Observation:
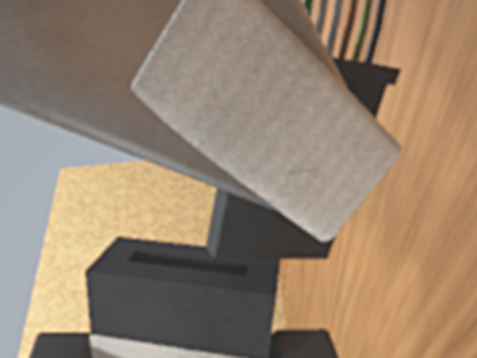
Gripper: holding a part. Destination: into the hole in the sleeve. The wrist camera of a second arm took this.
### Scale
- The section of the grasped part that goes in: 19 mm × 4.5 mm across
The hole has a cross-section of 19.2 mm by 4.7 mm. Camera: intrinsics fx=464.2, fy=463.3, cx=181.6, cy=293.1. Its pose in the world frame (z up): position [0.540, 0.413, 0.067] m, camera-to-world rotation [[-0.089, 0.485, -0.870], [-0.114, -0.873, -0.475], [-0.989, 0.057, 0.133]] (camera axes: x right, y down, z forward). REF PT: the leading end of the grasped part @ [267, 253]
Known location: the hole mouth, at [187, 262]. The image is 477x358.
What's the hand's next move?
Tilt the part's back end 7.2° to the left, pivoting on its leading end. Twist it 29.6° clockwise, as seen from its back end. Move the part 12.3 mm to the left and 2.2 mm away from the viewer. Then guide it straight in.
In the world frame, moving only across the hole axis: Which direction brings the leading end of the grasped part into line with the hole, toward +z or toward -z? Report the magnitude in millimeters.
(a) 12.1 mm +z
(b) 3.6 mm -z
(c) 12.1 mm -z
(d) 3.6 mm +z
a
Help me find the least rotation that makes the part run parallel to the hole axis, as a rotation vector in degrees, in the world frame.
[7, 0, 1]
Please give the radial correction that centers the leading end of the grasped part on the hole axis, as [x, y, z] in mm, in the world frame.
[-2.5, 1.7, 12.1]
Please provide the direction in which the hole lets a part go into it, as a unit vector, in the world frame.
[0.00, -0.99, 0.14]
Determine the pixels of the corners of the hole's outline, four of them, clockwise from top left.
[135, 249], [248, 263], [245, 275], [126, 261]
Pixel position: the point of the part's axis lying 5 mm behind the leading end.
[275, 223]
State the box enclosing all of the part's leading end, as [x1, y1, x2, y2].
[204, 246, 328, 260]
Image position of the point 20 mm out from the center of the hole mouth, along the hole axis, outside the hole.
[191, 133]
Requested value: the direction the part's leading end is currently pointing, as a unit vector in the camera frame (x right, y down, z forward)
[-0.15, 0.85, 0.50]
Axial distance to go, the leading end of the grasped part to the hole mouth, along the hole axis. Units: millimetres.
3.4 mm
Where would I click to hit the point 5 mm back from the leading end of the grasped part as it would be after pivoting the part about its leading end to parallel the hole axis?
[271, 222]
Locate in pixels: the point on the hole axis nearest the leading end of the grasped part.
[188, 242]
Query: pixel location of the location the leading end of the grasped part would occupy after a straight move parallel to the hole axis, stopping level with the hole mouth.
[265, 273]
